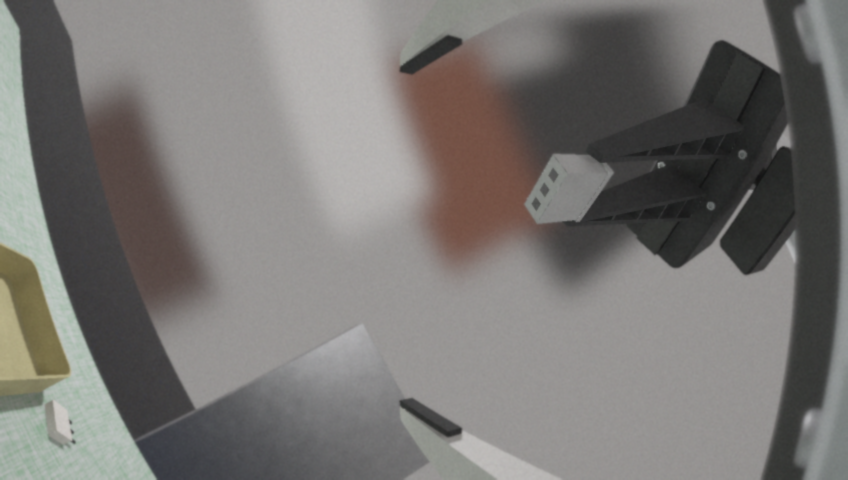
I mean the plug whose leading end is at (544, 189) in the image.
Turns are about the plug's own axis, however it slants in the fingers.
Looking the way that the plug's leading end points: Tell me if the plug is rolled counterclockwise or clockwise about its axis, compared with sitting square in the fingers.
Counterclockwise
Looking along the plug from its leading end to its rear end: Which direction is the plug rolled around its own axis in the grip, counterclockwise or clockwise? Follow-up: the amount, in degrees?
Clockwise, 7 degrees
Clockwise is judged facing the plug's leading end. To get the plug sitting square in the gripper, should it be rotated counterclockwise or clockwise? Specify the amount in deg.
Counterclockwise, 7 degrees
